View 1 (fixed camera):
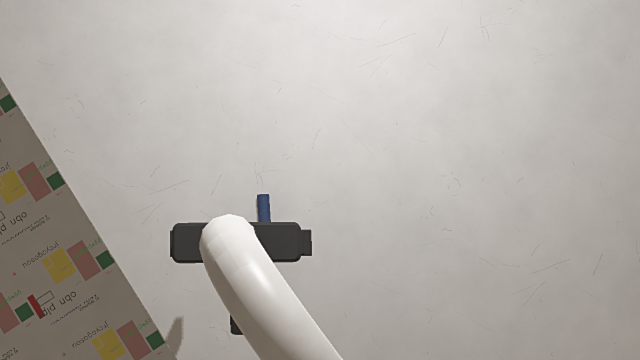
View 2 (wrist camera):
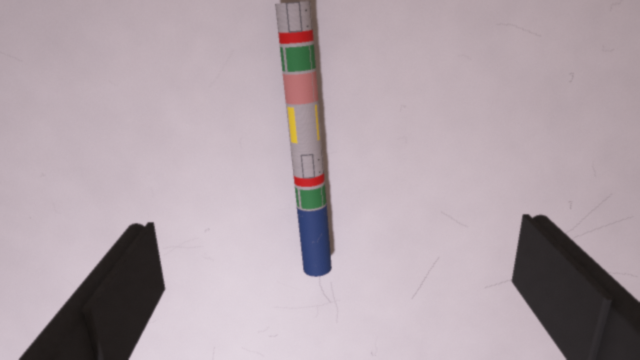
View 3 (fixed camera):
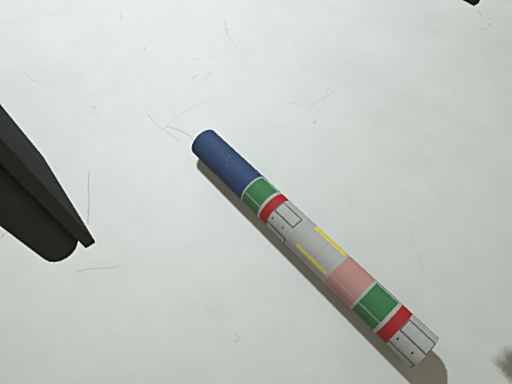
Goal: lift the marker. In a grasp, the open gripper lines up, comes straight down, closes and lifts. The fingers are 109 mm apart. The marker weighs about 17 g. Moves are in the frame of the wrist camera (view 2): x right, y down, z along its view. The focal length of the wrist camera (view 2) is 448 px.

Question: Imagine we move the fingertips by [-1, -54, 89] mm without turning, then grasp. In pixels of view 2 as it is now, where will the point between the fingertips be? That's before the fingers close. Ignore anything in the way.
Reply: [329, 117]

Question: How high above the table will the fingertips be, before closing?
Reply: 2 mm

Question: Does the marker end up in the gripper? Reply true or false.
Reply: true

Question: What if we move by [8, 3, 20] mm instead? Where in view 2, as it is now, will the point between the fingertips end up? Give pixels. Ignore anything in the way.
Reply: [358, 251]

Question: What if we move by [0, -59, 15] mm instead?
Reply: [336, 71]
